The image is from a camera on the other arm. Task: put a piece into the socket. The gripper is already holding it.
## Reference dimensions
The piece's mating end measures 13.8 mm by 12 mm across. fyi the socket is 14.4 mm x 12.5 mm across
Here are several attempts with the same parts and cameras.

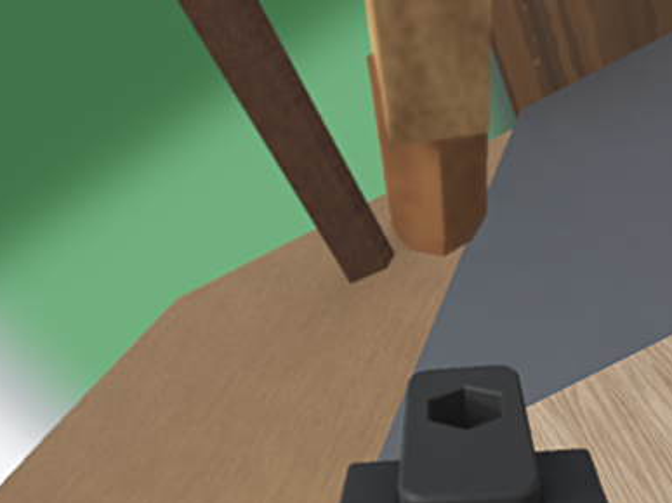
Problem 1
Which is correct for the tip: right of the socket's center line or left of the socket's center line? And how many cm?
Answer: left, 0.25 cm
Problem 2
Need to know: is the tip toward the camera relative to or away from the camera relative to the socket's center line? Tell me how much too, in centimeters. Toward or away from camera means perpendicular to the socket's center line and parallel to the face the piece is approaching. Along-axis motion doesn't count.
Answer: toward, 0.51 cm
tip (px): [437, 233]

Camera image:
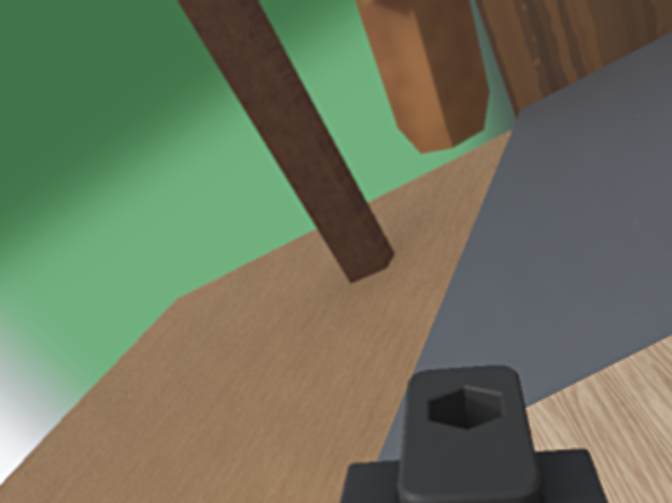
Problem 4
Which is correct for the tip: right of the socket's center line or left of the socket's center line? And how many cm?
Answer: right, 0.02 cm
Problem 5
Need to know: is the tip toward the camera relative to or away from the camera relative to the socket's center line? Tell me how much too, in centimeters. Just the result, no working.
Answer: away, 0.20 cm
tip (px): [451, 136]

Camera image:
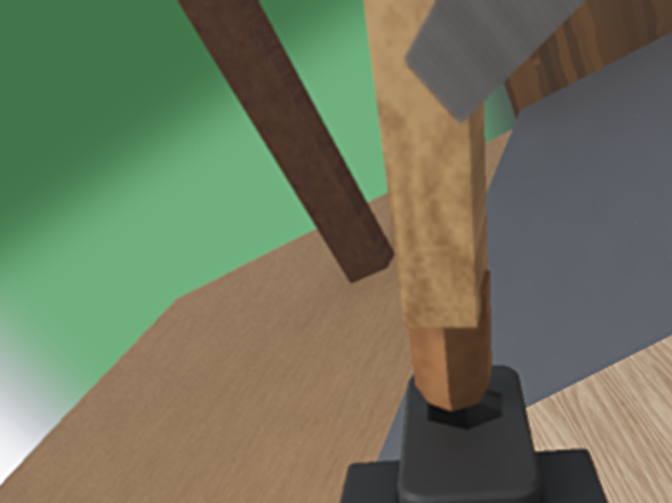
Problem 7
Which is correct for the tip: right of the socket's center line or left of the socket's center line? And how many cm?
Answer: left, 0.16 cm
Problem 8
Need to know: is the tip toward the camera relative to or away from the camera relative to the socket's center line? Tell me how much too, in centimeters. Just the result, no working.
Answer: away, 0.02 cm
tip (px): [455, 394]

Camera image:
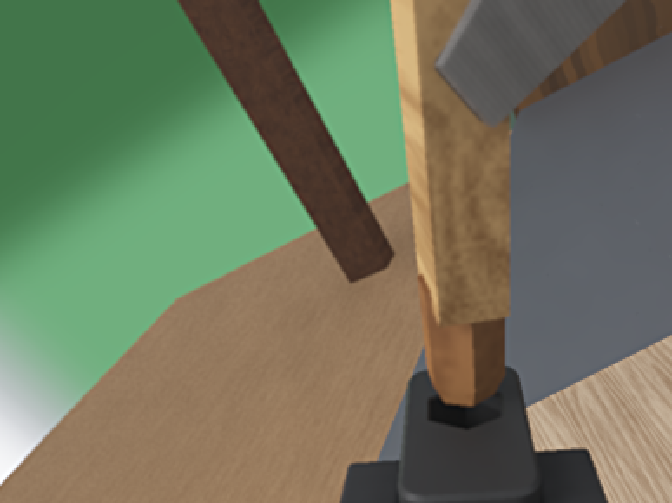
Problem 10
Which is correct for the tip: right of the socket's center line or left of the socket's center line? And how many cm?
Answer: right, 0.03 cm
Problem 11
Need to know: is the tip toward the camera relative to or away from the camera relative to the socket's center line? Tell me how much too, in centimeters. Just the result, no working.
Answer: away, 0.18 cm
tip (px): [466, 391]

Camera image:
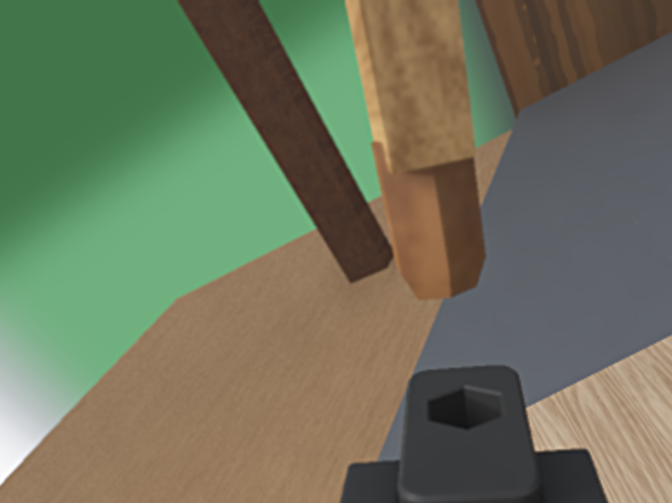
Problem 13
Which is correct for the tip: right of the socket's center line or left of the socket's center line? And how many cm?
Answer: left, 0.21 cm
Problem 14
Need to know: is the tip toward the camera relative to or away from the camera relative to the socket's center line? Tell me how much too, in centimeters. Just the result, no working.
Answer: toward, 0.22 cm
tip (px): [444, 289]

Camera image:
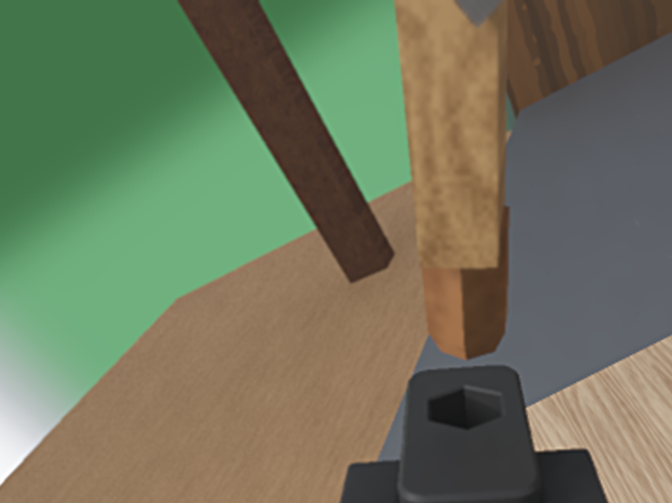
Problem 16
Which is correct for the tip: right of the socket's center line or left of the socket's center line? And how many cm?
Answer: right, 0.12 cm
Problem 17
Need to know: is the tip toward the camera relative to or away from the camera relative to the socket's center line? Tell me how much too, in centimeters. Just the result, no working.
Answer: away, 0.12 cm
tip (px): [469, 343]
